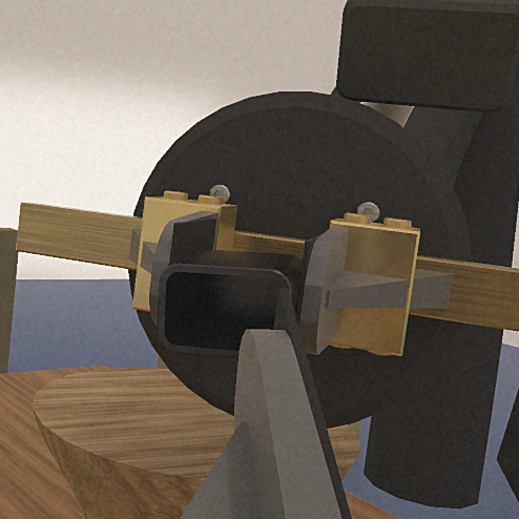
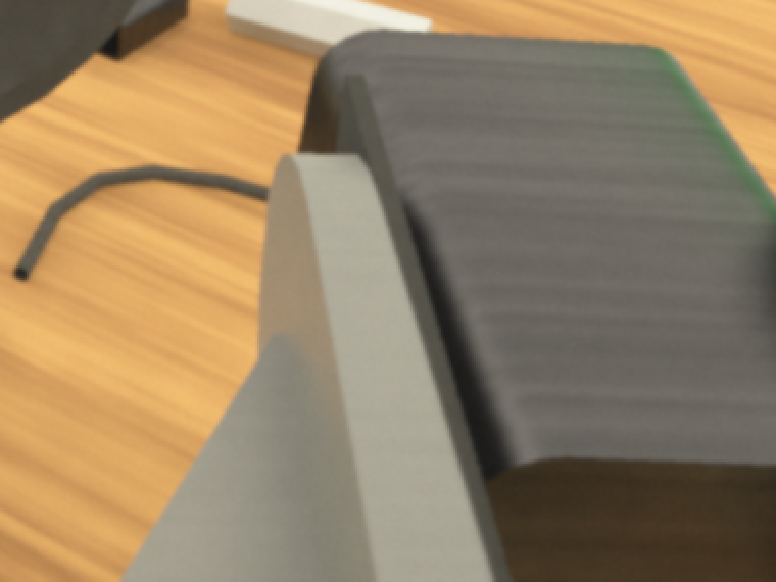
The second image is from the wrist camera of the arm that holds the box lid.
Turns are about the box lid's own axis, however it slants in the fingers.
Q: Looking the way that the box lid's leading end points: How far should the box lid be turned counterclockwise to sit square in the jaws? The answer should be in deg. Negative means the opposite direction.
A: +5
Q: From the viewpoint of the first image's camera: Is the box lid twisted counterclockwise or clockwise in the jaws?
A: counterclockwise
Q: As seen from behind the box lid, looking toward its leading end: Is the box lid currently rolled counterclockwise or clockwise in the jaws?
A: clockwise
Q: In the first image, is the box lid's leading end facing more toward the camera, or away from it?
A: toward
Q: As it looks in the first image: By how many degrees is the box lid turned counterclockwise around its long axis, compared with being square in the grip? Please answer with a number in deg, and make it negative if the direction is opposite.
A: +5
